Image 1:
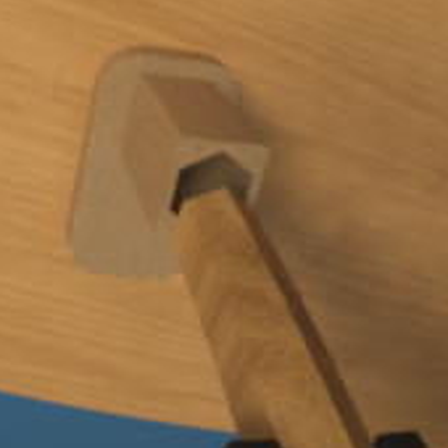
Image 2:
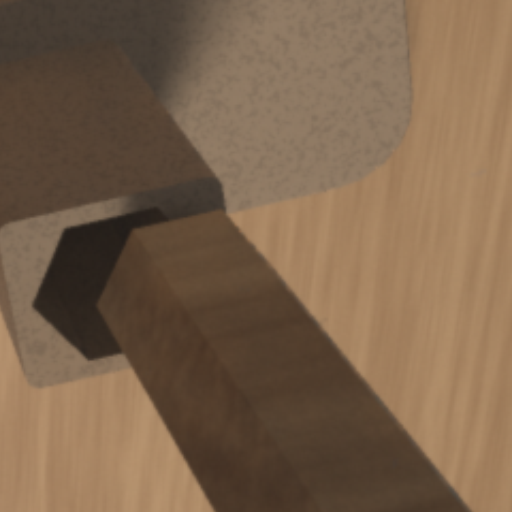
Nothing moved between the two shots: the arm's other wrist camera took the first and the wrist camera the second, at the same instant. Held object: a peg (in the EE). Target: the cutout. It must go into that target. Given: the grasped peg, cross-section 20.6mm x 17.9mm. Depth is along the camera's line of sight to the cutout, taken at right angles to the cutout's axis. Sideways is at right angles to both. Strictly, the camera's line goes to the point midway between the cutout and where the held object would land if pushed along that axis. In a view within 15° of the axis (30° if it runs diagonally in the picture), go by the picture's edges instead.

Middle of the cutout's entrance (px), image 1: [211, 192]
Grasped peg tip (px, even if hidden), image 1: [211, 221]
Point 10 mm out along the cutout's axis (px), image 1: [224, 214]
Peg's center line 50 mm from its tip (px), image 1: [277, 373]
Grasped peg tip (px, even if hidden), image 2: [180, 280]
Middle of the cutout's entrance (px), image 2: [122, 285]
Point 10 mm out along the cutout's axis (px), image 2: [147, 334]
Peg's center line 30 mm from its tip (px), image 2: [296, 448]
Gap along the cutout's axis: 3 mm
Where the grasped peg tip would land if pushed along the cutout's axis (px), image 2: [173, 268]
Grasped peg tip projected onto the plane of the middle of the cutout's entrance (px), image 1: [208, 216]
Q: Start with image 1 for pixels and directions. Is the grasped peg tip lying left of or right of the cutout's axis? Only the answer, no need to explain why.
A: Left
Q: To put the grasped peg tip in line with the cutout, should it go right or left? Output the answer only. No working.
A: Right
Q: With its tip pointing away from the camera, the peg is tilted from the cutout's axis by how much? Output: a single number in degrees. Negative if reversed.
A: -1.3
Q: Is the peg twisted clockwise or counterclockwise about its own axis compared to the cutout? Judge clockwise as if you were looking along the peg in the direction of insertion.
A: Clockwise
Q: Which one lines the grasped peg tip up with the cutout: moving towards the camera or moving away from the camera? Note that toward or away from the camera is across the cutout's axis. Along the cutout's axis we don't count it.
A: Towards
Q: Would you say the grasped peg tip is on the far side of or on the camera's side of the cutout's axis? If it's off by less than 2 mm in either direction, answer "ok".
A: Far side
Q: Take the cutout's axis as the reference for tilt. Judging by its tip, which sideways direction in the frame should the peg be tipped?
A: Left
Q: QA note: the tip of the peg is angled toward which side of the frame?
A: Right
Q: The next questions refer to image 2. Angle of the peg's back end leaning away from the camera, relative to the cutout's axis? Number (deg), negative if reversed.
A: 1.8
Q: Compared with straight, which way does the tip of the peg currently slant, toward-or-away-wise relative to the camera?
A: Toward the camera
